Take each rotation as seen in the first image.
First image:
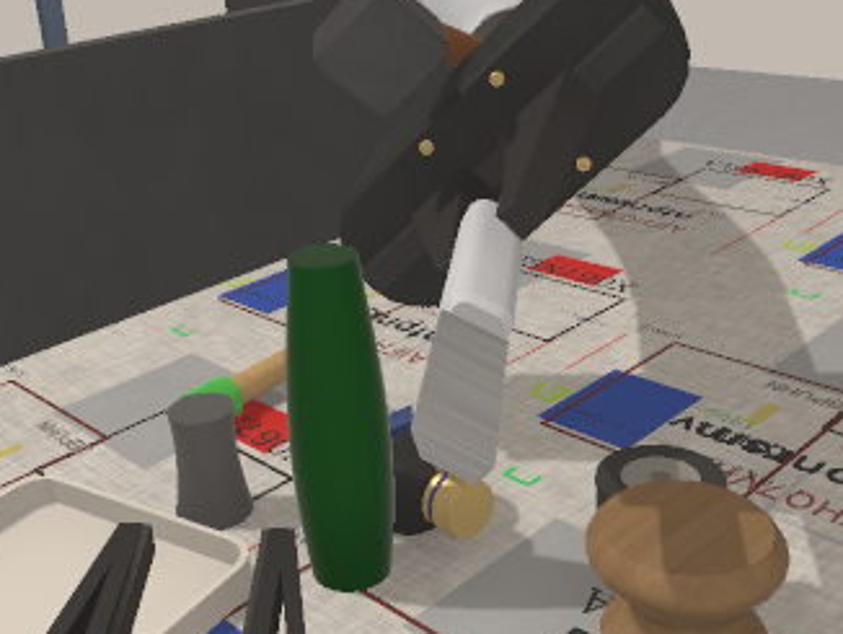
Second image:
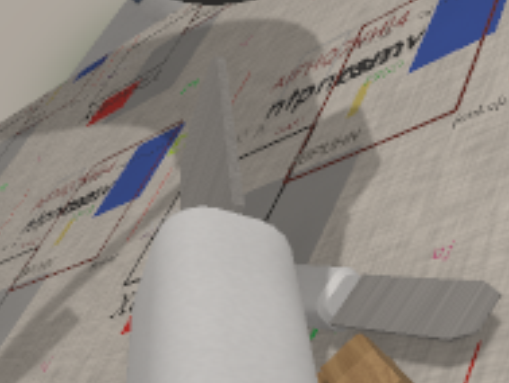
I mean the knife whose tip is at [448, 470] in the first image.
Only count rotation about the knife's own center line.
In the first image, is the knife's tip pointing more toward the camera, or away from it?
toward
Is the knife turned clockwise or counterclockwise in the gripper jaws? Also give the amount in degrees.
18 degrees counterclockwise
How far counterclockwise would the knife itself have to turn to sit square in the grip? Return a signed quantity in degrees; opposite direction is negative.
-18
